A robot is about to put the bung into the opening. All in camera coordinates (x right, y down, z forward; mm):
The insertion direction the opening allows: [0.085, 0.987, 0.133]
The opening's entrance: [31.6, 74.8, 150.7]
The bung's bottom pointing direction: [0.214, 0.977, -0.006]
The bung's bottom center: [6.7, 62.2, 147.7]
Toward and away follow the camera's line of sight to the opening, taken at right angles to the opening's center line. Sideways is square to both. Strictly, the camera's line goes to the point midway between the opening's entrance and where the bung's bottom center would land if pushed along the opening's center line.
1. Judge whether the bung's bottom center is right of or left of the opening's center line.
left

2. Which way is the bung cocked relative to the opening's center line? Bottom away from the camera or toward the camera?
toward

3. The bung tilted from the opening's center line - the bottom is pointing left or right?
right
